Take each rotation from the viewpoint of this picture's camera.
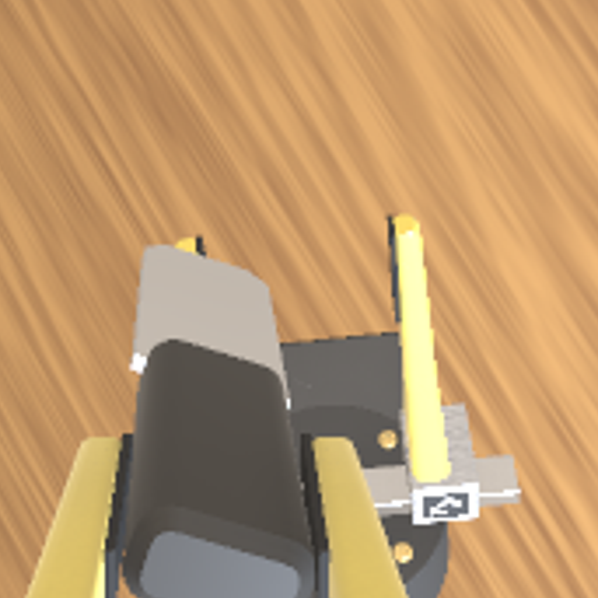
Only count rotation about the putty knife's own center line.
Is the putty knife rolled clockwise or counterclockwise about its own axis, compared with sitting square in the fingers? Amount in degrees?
clockwise, 18.3°
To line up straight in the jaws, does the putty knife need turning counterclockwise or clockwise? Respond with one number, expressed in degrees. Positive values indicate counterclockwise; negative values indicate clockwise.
18.3
